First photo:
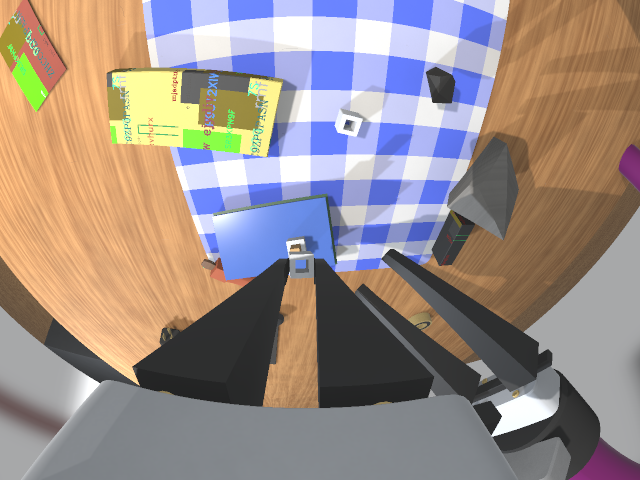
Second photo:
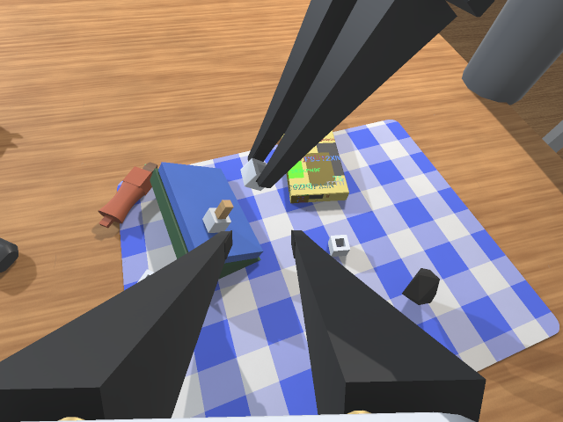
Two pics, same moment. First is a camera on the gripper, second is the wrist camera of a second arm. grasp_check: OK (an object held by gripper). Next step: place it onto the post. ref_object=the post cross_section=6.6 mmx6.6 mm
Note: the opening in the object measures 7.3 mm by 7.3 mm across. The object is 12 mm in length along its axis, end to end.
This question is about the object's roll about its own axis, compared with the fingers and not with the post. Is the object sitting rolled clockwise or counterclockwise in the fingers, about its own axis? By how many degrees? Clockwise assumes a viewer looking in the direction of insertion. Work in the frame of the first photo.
0°
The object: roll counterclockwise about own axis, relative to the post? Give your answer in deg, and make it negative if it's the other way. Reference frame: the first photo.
-8
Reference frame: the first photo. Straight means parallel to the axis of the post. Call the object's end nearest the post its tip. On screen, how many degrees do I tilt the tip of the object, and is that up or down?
6°, up
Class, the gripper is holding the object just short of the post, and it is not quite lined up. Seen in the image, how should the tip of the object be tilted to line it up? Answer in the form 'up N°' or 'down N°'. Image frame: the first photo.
up 6°
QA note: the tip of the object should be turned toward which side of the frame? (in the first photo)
Right
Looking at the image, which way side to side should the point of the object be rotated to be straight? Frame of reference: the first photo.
Right
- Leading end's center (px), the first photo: (299, 262)
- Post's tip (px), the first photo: (295, 253)
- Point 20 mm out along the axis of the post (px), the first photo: (293, 261)
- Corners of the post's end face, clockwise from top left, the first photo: (289, 249), (299, 248), (300, 257), (291, 258)
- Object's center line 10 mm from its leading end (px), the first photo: (301, 265)
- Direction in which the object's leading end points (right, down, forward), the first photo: [-0.18, -0.10, 0.98]
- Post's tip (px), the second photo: (228, 203)
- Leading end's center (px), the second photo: (250, 180)
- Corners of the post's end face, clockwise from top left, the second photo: (222, 199), (230, 199), (233, 207), (225, 207)
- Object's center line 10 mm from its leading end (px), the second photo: (260, 171)
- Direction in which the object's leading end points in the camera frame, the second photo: [-0.66, 0.50, 0.56]
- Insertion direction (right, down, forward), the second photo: [-0.54, 0.64, 0.55]
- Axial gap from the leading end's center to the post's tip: 2.78 cm
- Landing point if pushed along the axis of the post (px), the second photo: (231, 208)
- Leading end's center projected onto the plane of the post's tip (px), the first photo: (301, 251)
